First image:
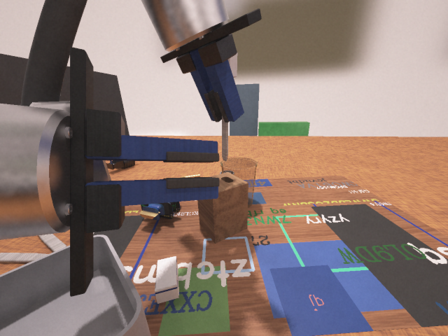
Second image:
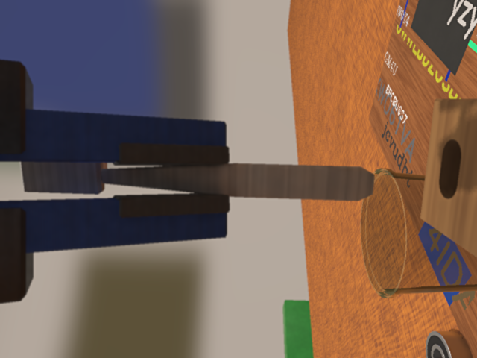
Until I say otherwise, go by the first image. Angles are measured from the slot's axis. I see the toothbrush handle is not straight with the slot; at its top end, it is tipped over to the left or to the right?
It is tipped to the right.

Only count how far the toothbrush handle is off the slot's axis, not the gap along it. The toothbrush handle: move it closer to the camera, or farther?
Closer

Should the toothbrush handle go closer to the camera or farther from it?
Closer

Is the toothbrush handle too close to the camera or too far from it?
Too far

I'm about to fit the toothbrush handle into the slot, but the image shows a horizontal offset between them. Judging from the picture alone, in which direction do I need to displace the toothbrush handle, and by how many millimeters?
Right, 2.3 mm.

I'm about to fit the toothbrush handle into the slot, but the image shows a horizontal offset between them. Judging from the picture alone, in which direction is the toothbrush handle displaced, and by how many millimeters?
Left, 2.3 mm.

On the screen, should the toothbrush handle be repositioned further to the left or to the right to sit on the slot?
It should be repositioned further to the right.
